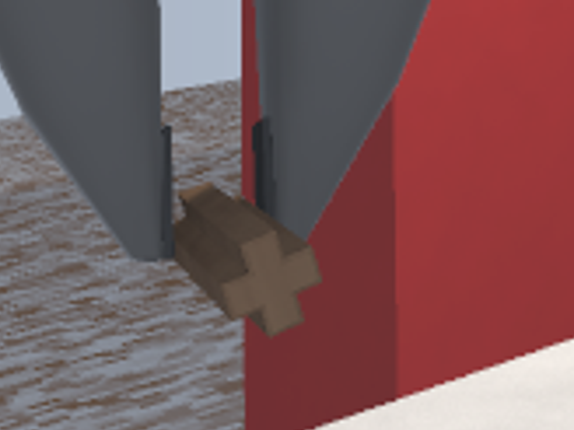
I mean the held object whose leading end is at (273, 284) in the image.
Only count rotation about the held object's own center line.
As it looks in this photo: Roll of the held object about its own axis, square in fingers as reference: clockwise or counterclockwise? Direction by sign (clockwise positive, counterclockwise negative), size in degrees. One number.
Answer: -17

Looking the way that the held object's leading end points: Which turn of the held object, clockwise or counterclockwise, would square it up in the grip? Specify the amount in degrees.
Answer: counterclockwise, 17°

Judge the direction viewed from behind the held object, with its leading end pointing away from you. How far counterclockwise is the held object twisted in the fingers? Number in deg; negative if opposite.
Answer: -17

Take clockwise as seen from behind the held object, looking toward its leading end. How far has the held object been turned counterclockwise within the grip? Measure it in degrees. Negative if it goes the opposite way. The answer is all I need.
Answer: -17
